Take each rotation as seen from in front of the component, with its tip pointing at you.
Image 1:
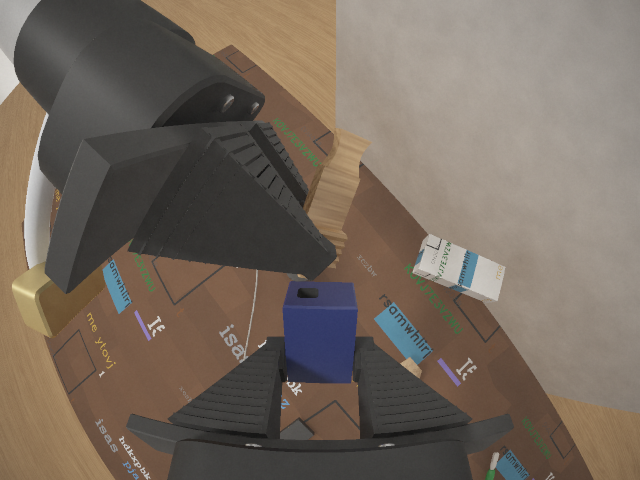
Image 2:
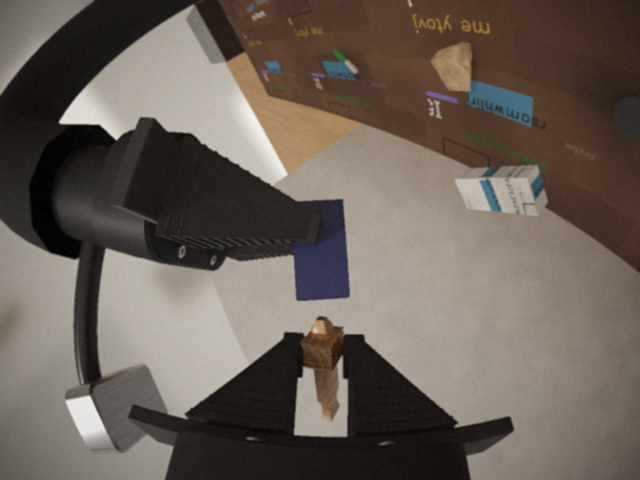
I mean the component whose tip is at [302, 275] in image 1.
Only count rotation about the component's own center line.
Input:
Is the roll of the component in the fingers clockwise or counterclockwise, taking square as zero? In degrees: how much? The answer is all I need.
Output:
20° clockwise

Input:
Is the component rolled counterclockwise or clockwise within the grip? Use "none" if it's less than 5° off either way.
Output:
clockwise
